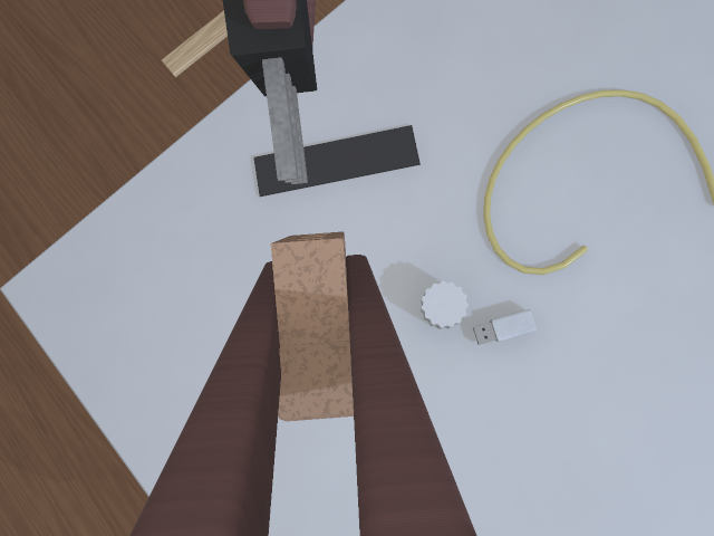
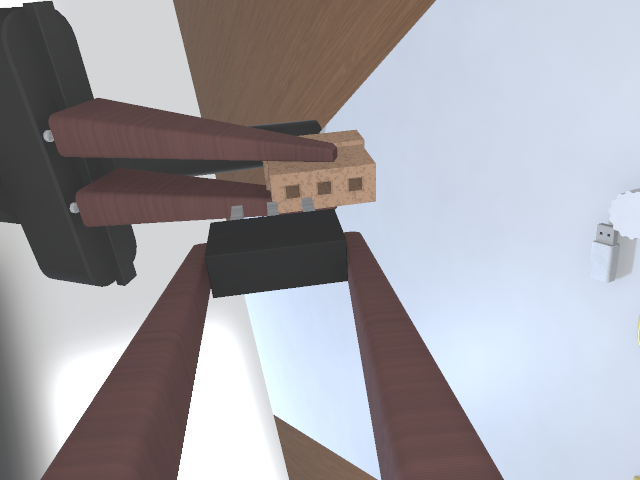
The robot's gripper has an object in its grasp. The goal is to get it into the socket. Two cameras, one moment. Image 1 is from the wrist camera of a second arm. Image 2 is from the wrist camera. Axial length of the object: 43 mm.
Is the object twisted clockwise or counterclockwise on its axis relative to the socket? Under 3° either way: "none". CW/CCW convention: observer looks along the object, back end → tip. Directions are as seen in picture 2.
none

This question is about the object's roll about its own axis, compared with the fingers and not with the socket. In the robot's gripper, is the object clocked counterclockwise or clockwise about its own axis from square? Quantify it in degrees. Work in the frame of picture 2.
0°

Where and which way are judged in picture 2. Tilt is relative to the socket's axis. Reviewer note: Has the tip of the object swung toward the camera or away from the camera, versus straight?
The tip has swung 3° away from the camera.

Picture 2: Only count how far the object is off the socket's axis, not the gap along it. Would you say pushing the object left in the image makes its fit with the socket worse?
Yes

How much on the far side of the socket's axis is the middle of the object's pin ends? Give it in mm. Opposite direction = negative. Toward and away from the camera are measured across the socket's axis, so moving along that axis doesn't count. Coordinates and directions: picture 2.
-5

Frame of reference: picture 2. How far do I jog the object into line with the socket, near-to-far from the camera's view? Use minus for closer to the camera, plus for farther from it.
+5 mm
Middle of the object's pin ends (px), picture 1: [294, 181]
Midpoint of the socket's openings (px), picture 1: [312, 236]
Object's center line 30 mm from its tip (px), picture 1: [275, 34]
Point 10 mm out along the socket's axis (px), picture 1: [309, 196]
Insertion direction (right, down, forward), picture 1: [0.07, 0.99, 0.11]
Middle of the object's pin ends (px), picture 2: [272, 206]
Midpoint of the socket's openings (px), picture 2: [324, 189]
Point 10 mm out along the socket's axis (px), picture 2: [329, 200]
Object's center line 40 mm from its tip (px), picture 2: [278, 264]
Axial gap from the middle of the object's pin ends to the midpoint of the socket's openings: 13 mm
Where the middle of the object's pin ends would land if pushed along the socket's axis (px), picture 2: [270, 192]
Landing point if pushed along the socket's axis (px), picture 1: [299, 241]

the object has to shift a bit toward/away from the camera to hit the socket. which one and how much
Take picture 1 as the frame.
away, 20 mm
